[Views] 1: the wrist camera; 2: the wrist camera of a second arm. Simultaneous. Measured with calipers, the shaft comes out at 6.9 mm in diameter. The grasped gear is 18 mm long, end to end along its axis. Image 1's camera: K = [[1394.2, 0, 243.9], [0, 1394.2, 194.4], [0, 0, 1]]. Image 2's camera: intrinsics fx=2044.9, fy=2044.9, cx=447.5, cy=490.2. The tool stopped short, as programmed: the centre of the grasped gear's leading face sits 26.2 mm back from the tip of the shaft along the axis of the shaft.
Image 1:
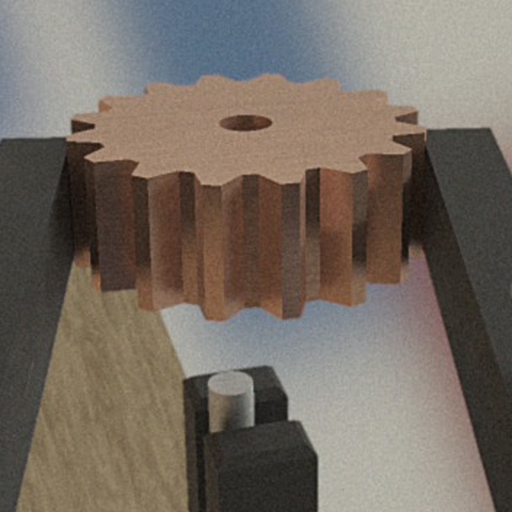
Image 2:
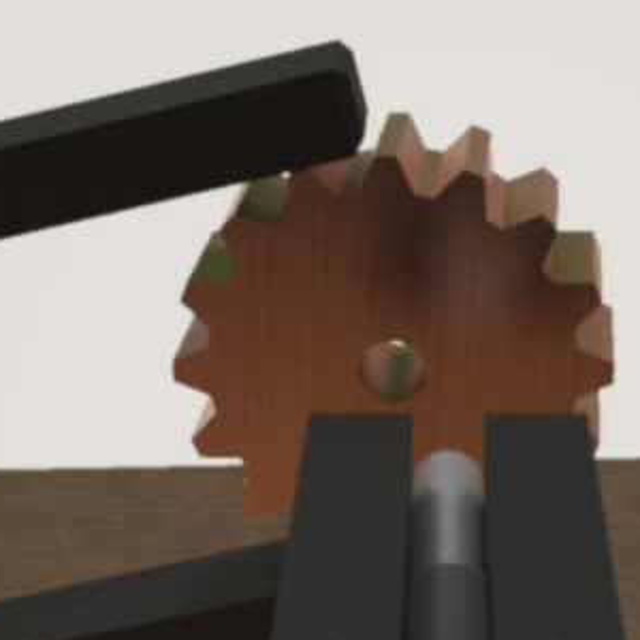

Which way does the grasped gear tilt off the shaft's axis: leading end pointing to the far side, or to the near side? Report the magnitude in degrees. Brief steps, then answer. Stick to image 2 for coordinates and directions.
Leading end at (392, 372)
10 mm back along its center line: (399, 340)
If it were straight, that would be at (394, 341)
The difference has a component of 1.7 px to the near side
At about 8.2 px/mm, that's 1.7 / 8.2 = 0.2 mm
Its back end leans asin(0.2 / 10) = 1° that way, so its leading end points to the far side
So: Far side, 1 deg
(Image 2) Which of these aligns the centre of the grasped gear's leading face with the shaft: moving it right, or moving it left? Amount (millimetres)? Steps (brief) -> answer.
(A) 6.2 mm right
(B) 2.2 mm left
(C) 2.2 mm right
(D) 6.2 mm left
Leading end at (392, 372), shaft at (448, 482)
Gap along the axis ≈ 26.2 mm
Pushed straight on, it lands at (385, 467)
Its miss has a component of 63.1 px left
Scale that way ≈ 10.11 px/mm
Offset = 63.1 / 10.11 = 6.2 mm
So: A
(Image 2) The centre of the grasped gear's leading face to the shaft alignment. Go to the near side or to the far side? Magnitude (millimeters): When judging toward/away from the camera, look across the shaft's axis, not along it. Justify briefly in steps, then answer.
Image 2: leading end at (392, 372), shaft at (448, 482)
Image 1: leading end at (247, 245), shaft at (230, 383)
Let g be the gap along the axis, d the offset away from image 2's camera, and s the offset to the right in image 2
s ≈ -6.2 mm
In image 2 it looks 12.1 mm out along the axis: 0.4 g - 0.91 d - 0.03 s = 12.1
In image 1 it looks 19.2 mm out along the axis: 0.85 g - 0.13 d + 0.51 s = 19.2
Solving: g = 26.1 mm, d = -1.6 mm
So: Far side, 1.6 mm
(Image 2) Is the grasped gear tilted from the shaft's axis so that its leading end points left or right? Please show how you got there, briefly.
Leading end at (392, 372)
10 mm back along its center line: (399, 340)
If it were straight, that would be at (394, 341)
The difference has a component of 5.0 px right
At about 8.7 px/mm, that's 5.0 / 8.7 = 0.6 mm
Its back end leans asin(0.6 / 10) = 3° that way, so its leading end points left
So: Left
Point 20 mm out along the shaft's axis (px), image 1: (227, 266)
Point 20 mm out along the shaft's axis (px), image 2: (448, 407)
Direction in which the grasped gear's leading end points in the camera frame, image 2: [-0.06, 0.42, -0.90]
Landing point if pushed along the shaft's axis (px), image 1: (251, 402)
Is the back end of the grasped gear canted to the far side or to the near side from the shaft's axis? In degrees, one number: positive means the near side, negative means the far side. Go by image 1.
-3
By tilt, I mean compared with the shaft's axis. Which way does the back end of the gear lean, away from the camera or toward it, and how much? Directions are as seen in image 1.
Away from the camera, 3 degrees.
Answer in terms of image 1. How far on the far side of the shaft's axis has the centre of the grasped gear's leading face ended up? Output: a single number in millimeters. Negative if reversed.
-5.7
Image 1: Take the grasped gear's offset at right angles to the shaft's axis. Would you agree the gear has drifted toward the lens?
Yes
